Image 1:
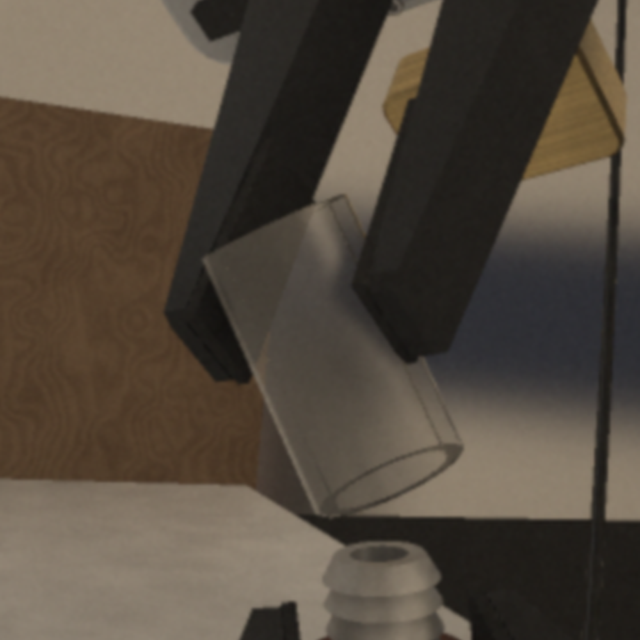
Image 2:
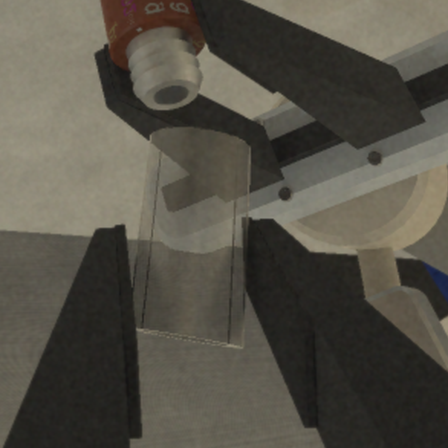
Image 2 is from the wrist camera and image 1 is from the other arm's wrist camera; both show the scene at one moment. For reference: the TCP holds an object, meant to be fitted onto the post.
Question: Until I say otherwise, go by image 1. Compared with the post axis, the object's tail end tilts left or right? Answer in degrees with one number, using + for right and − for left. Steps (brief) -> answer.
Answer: Leading end at [390, 478]
30 mm back along its center line: [295, 271]
If it were straight, that would be at [371, 251]
The difference has a component of 77.8 px left
At about 7.4 px/mm, that's 77.8 / 7.4 = 10.5 mm
Its tail end leans asin(10.5 / 30) = 20° that way, so its leading end points right
=> -20

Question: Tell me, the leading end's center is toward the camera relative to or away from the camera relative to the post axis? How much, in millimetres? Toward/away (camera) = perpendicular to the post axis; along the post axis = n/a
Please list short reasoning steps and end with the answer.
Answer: Image 1: leading end at [390, 478], post at [378, 553]
Image 2: leading end at [199, 143], post at [171, 95]
Let g be the gap along the axis, d the offset away from image 1's camera, and s the offset to the right in image 1
s ≈ 2.2 mm
In image 1 it looks 9.1 mm out along the axis: 0.97 g + 0.26 d = 9.1
In image 2 it looks 11.1 mm out along the axis: 0.87 g - 0.47 d - 0.15 s = 11.1
Solving: g = 10.6 mm, d = -4.6 mm
=> toward, 4.6 mm

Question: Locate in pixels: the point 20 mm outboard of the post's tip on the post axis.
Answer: [367, 403]

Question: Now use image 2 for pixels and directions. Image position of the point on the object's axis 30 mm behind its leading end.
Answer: [187, 298]

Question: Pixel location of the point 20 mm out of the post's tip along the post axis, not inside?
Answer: [192, 181]

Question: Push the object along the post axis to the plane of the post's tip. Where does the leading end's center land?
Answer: [188, 99]

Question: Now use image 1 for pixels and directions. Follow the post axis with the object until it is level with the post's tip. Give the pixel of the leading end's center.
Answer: [396, 562]

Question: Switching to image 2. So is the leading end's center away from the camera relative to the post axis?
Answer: yes

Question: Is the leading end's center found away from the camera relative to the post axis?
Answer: yes
